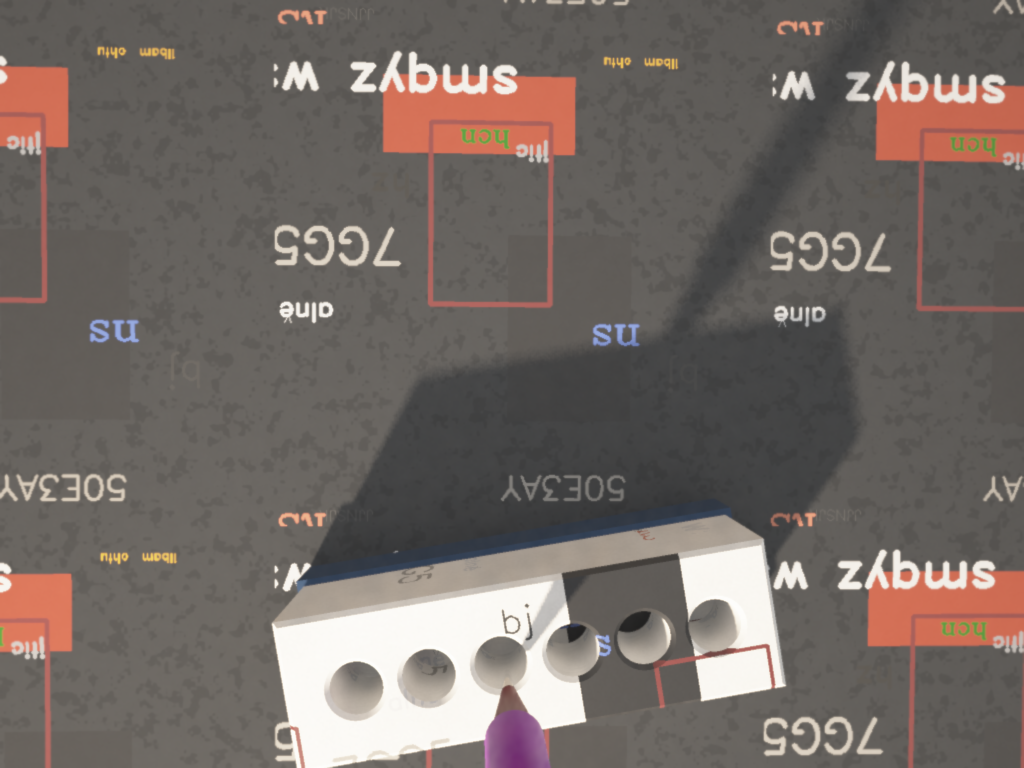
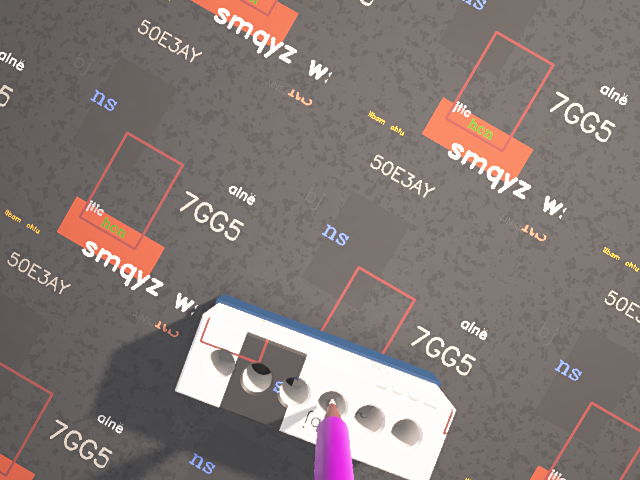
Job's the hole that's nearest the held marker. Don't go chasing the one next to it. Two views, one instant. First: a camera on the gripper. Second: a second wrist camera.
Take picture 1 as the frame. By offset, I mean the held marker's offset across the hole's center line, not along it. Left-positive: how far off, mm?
-1.7 mm
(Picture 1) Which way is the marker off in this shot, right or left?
It's off to the right.
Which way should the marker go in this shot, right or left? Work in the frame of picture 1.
It should go left.
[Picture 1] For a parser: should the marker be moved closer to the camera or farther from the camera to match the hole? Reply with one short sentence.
It should be moved closer to the camera.
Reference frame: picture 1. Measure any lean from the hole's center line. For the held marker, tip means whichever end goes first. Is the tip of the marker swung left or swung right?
It's swung left.
